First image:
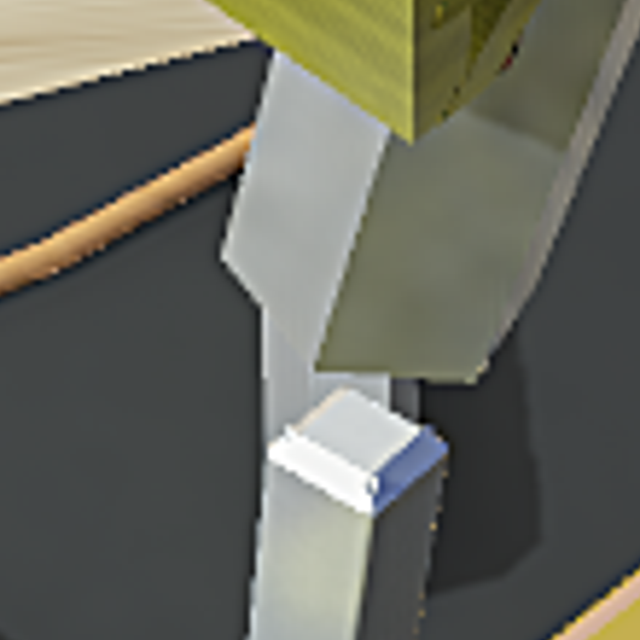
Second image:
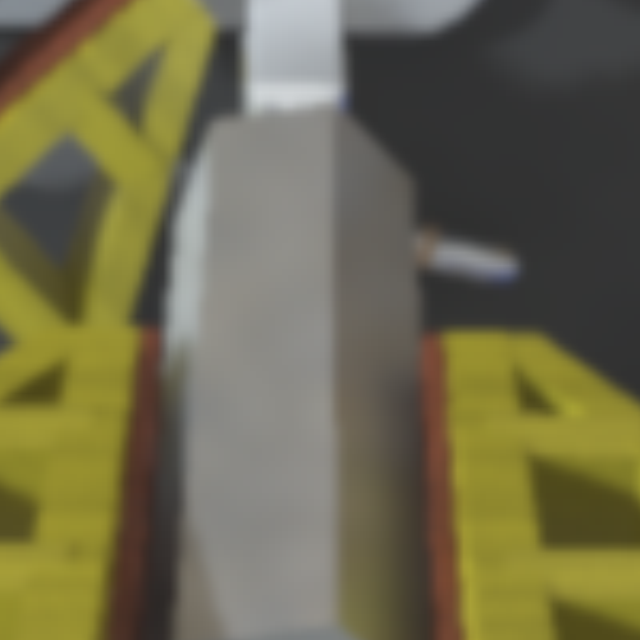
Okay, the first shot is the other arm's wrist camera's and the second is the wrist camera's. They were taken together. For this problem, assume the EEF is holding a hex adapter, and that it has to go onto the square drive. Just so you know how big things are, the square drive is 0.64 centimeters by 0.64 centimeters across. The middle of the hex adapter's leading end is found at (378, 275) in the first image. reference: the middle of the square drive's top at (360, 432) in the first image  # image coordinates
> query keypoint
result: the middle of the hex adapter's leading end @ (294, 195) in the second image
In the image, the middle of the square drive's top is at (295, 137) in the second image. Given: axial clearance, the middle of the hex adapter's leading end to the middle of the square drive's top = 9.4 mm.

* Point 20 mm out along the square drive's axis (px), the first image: (409, 75)
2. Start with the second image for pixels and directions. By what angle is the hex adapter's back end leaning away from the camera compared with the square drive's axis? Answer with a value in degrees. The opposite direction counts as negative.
9
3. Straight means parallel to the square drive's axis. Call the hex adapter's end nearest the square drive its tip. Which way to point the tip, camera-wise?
Away from the camera.
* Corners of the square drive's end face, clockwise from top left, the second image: (254, 98), (337, 99), (335, 176), (253, 175)
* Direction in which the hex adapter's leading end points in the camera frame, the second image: [-0.04, -0.56, 0.83]
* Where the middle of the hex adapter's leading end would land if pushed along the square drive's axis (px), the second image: (294, 136)
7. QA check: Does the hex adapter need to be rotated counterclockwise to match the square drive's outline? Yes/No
No
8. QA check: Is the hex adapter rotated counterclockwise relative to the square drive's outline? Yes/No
Yes
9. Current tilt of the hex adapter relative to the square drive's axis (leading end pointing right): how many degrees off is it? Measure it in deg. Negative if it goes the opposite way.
1
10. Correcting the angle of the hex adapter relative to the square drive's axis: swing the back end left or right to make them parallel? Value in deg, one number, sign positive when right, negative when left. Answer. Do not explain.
1
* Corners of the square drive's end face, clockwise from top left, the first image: (281, 434), (349, 378), (438, 429), (372, 488)
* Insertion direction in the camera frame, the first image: [-0.06, 0.68, 0.73]
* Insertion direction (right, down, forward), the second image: [-0.06, -0.42, 0.91]
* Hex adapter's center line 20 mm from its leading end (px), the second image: (290, 400)
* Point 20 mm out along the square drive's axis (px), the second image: (296, 272)
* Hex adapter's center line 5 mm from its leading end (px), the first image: (406, 193)
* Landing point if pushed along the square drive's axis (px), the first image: (357, 431)
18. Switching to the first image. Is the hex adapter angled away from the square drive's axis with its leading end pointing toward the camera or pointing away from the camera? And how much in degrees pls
Away, 5°
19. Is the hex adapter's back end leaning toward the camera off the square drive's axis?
Yes
